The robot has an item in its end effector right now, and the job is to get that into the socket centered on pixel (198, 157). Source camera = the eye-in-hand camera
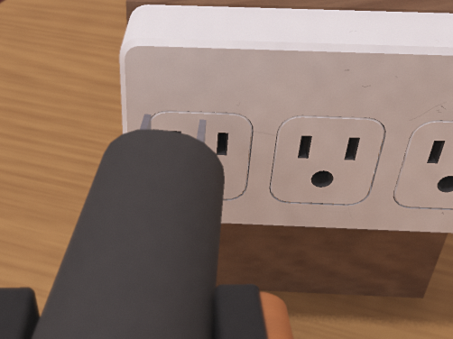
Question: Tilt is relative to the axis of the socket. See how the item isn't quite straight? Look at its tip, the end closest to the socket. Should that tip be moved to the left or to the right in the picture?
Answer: Left
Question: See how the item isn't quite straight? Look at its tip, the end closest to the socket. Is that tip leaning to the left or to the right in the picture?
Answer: Right
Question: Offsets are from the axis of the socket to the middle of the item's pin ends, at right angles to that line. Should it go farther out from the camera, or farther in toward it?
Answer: Farther out from the camera, 16.7 mm.
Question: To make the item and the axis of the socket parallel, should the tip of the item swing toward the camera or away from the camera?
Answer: Away
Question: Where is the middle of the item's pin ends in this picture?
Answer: (174, 143)
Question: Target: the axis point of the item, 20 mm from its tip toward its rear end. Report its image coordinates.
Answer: (161, 206)
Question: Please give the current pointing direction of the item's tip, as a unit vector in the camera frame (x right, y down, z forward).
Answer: [0.14, -0.52, 0.84]
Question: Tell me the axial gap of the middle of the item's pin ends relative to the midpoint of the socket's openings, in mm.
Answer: 15.7 mm
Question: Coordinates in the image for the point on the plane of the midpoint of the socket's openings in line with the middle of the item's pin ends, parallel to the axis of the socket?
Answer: (177, 107)
